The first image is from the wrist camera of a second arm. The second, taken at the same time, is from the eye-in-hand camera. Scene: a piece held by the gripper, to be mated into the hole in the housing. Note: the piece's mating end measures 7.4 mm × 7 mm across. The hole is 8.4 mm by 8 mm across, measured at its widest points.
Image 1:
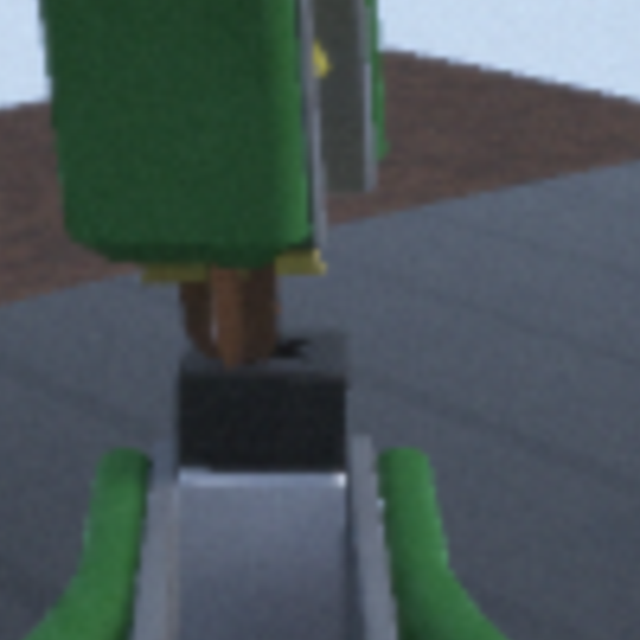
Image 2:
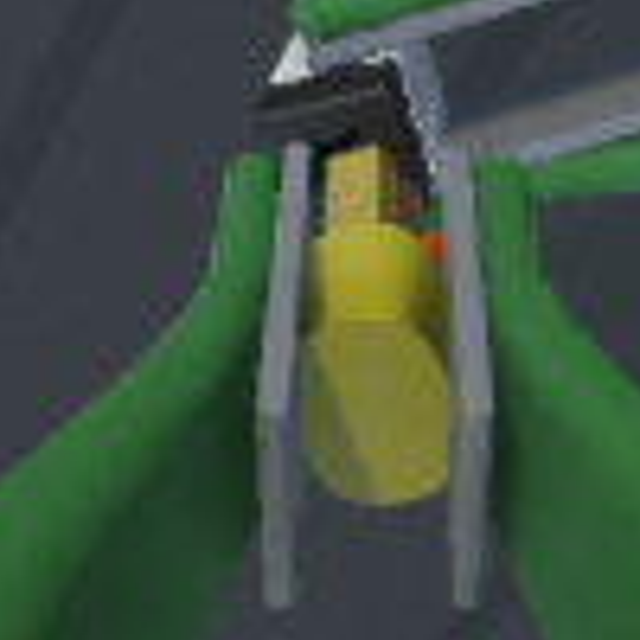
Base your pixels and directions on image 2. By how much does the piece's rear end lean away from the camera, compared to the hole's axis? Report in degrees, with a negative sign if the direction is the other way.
0
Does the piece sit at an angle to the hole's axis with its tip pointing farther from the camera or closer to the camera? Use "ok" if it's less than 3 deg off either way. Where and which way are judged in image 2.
ok
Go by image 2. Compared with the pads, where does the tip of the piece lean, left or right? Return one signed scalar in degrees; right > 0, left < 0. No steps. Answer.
0
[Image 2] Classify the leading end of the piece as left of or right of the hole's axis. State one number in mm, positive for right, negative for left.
3.4
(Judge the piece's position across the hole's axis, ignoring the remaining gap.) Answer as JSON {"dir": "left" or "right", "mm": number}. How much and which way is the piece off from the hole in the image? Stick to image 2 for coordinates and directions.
{"dir": "right", "mm": 3.4}
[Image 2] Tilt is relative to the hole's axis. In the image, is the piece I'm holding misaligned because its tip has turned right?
No
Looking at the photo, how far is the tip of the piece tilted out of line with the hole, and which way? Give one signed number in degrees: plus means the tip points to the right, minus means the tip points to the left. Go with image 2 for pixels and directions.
-7°
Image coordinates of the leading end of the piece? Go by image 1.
(239, 354)
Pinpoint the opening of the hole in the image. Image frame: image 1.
(265, 349)
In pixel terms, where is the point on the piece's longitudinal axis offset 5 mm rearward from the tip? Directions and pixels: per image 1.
(233, 289)
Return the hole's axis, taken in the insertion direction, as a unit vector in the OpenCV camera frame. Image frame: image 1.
[-0.01, 0.91, 0.41]
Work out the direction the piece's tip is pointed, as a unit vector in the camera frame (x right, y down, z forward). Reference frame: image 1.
[0.07, 0.87, 0.50]
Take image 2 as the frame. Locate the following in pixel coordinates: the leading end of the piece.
(376, 180)
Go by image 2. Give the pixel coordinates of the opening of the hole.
(339, 167)
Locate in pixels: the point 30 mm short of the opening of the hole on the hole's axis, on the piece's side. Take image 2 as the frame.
(277, 349)
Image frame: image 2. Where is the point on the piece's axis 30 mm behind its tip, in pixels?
(375, 383)
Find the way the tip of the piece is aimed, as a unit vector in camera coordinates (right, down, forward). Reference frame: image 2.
[-0.03, -0.50, 0.87]
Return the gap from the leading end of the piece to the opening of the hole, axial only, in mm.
0.5 mm
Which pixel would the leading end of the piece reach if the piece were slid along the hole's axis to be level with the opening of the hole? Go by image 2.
(376, 178)
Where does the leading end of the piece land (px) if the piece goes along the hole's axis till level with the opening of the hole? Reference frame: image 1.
(239, 360)
